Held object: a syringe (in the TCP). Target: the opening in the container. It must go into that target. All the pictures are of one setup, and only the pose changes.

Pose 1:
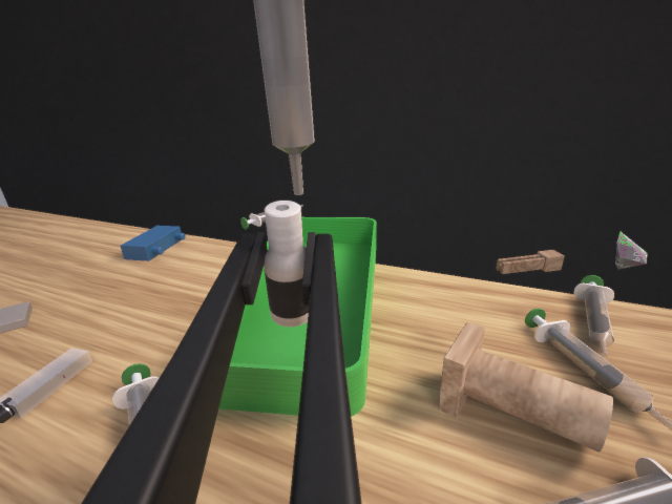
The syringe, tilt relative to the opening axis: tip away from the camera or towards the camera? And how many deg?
4 deg towards

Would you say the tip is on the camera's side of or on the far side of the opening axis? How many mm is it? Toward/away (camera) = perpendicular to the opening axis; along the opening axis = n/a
2.7 mm to the far side

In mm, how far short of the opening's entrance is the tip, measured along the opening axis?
3.0 mm

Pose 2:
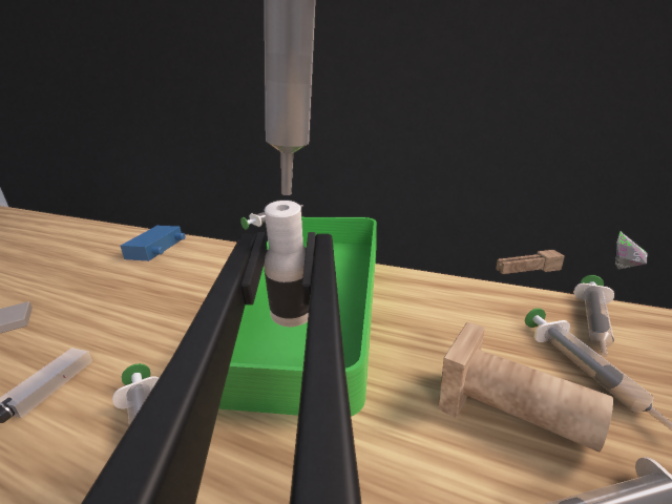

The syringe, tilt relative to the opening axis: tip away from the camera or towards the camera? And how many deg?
3 deg towards

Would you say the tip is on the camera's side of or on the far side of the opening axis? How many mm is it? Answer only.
0.7 mm to the far side

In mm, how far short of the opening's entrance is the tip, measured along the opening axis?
4.2 mm

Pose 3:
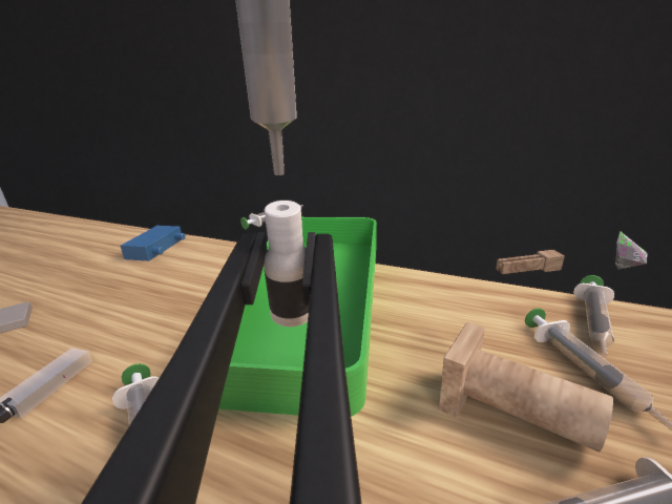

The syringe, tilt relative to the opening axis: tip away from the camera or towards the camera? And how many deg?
0 deg

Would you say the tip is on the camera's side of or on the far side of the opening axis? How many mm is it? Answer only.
0.0 mm

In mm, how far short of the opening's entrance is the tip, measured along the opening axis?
10.8 mm

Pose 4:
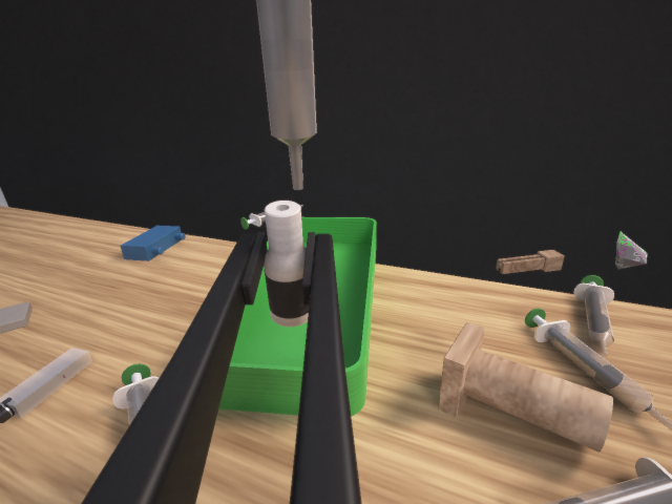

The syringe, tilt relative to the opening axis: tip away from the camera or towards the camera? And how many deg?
1 deg towards

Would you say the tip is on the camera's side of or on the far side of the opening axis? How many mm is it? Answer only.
3.5 mm to the camera's side

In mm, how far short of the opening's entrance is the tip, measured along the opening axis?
7.5 mm

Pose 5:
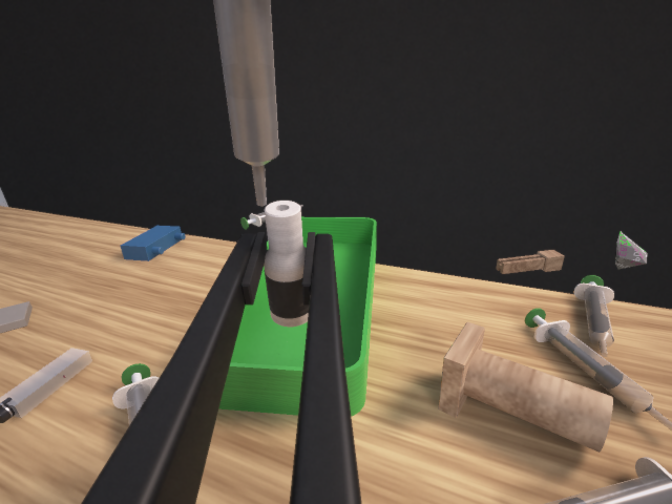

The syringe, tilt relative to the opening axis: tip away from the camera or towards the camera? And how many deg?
4 deg away

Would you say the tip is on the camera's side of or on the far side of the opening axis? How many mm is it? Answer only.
0.6 mm to the camera's side

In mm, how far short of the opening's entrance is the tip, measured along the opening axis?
2.2 mm

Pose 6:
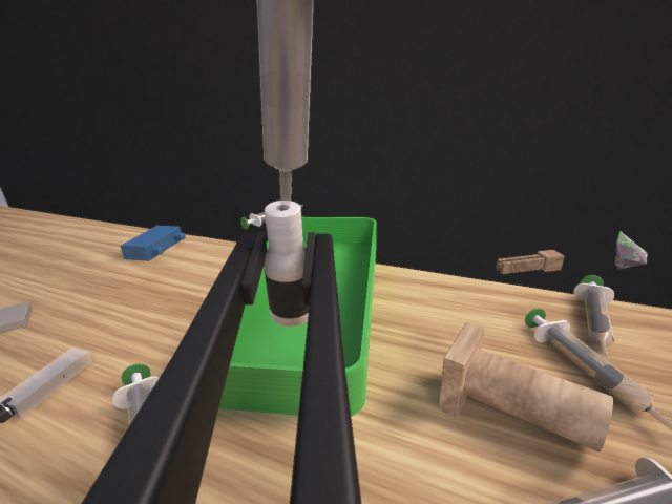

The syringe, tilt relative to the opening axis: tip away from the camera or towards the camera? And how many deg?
7 deg away

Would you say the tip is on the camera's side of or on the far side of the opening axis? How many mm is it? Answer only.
0.0 mm

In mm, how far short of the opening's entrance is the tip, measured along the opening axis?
0.4 mm

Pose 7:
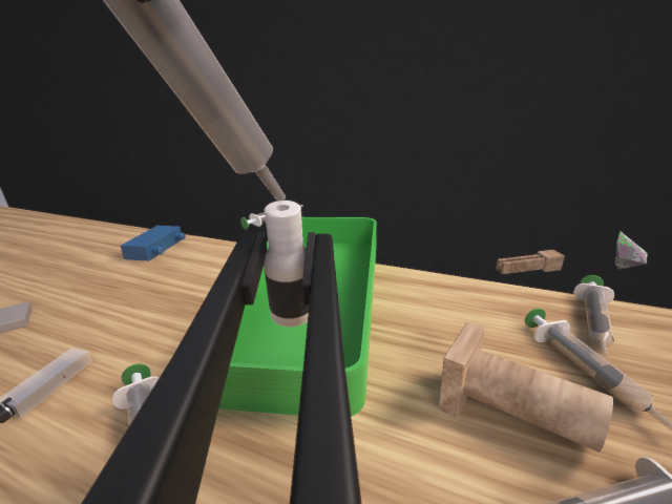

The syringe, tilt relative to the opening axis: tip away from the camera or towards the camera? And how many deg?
13 deg away

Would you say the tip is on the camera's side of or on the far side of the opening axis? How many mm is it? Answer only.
0.0 mm

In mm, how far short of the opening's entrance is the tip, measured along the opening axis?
3.0 mm

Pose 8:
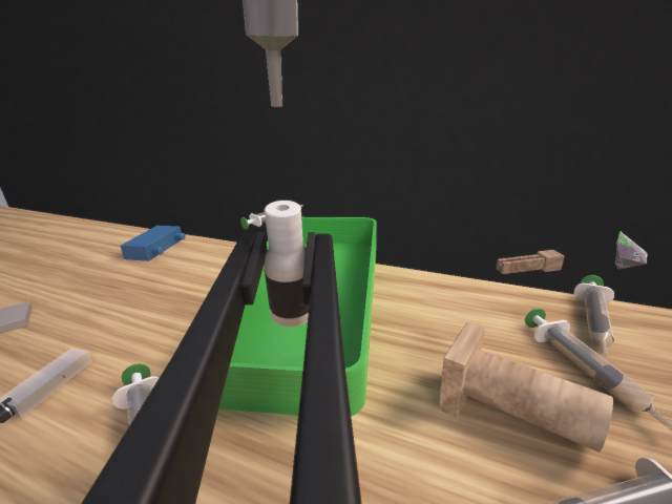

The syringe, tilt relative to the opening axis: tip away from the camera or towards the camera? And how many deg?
0 deg

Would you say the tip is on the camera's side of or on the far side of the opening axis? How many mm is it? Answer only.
2.2 mm to the camera's side

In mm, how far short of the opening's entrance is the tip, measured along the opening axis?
29.7 mm
